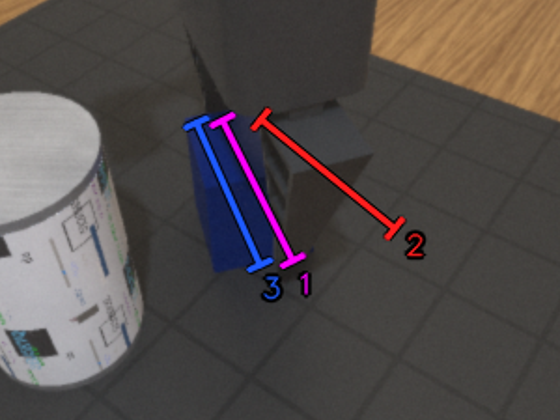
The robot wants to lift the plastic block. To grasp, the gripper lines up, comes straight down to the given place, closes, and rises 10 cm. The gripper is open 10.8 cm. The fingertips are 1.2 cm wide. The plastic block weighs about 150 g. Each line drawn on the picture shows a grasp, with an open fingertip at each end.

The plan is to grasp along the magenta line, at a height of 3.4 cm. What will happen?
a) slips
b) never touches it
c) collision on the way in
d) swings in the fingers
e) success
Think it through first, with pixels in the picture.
Open fingertips: (222, 120) and (292, 260)
Way in: clear.
The fingers overlap it by 2.7 cm from their tips.
Width at the pads: 5.2 cm
Once gripped, the pads press on it about 5° from head-on.
Weight: about 150 g
Center of mass: (250, 186), 0.2 cm horizontally from the middle of where it's gripped
The pads can hold that.
Answer: e
